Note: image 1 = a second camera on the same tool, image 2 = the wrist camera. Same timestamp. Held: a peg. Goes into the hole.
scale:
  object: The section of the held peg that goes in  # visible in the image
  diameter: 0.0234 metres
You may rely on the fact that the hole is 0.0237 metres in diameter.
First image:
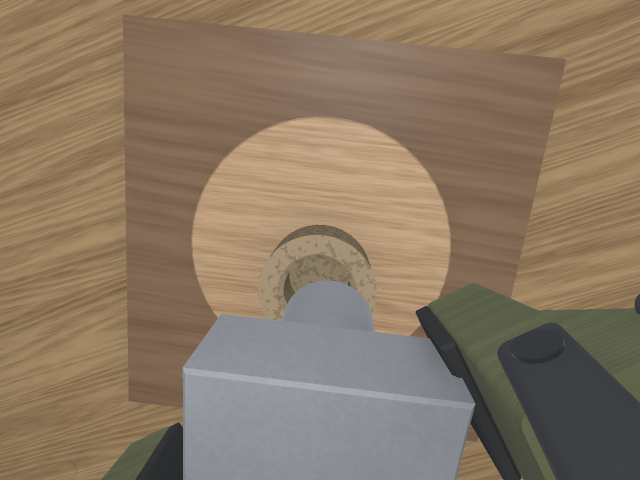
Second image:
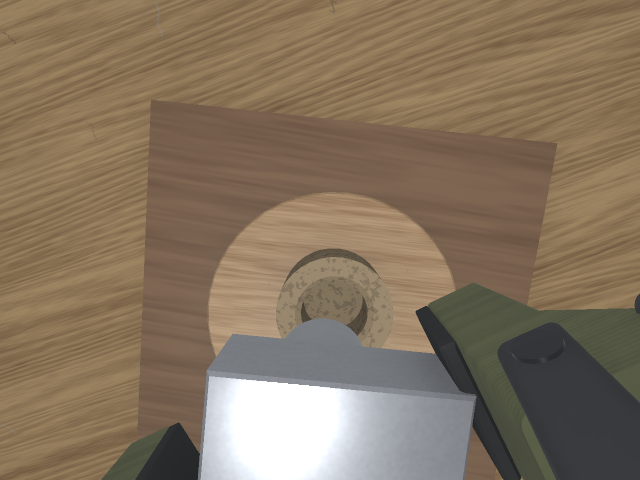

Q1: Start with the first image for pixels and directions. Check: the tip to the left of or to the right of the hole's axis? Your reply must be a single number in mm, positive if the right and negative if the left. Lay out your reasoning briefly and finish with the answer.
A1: Tip at [327, 322], hole at [316, 293]
Gap along the axis ≈ 29.7 mm
Pushed straight in, it lands at [329, 285]
Its miss has a component of 11.7 px to the right
Scale that way ≈ 2.9 px/mm
Offset = 11.7 / 2.9 = 4.0 mm
Final answer: 4.0
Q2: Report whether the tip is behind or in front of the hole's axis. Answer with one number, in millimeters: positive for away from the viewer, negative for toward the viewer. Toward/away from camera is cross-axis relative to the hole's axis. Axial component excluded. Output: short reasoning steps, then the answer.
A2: The first image: tip at [327, 322], hole at [316, 293]
The second image: tip at [321, 361], hole at [334, 315]
Let g be the gap along the axis, d the offset away from the first image's camera, and s the offset to the right in the first image
s ≈ 4.0 mm
In the first image it looks 7.1 mm out along the axis: 0.35 g + 0.94 d - 0.04 s = 7.1
In the second image it looks 11.8 mm out along the axis: 0.32 g - 0.93 d - 0.18 s = 11.8
Solving: g = 29.6 mm, d = -3.3 mm
Final answer: -3.3
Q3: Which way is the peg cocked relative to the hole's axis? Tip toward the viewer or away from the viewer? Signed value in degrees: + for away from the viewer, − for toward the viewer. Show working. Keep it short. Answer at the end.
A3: If it were straight, the peg would be seen about 25° from end-on
It's seen about 28° from end-on
Its rear end leans 28 - 25 = 3° away from the viewer, so its tip points toward the viewer
Final answer: -3
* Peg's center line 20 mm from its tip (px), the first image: [324, 366]
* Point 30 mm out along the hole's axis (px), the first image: [311, 332]
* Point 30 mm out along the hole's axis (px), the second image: [338, 351]
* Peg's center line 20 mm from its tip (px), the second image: [323, 398]
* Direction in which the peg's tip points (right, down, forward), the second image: [-0.01, -0.08, 1.00]
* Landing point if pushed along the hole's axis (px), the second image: [322, 322]
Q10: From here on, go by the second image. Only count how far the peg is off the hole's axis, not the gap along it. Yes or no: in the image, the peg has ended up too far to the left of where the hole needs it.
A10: Yes
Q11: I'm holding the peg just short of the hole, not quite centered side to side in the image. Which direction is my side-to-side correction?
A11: Rightward.
